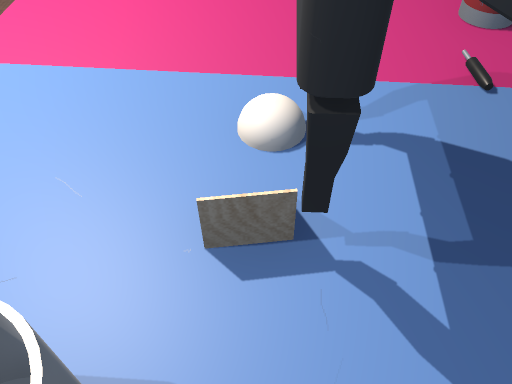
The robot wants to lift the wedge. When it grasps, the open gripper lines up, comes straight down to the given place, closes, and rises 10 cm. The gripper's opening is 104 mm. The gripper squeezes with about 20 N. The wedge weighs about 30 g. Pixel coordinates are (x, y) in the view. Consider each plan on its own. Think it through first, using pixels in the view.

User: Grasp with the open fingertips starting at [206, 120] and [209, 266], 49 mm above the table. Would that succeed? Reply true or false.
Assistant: Way in: clear.
Between the pads: nothing. They close 5 mm short of it.
Answer: false

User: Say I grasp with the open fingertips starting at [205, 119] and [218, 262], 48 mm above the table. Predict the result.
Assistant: Way in: clear.
Between the pads: nothing. They close 4 mm short of it.
Answer: The fingers miss it, and close on air.
